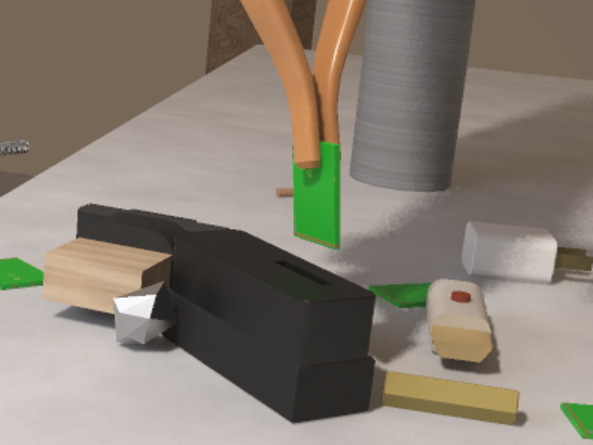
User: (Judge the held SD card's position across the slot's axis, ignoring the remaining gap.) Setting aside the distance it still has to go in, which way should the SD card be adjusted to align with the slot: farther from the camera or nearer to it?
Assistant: Nearer
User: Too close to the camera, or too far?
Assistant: Too far.
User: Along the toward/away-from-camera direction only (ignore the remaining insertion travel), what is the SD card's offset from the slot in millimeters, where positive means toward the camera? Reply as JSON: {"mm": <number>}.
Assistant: {"mm": -7}
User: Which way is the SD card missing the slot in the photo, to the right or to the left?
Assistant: It's missing it to the right.
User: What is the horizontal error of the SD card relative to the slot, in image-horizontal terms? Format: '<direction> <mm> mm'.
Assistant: right 3 mm
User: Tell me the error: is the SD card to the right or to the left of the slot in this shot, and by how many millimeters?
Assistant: To the right, 3 millimeters
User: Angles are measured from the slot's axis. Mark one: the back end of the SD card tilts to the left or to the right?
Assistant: left
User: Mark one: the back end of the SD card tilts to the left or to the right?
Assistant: left
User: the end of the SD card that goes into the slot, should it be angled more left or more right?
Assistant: left
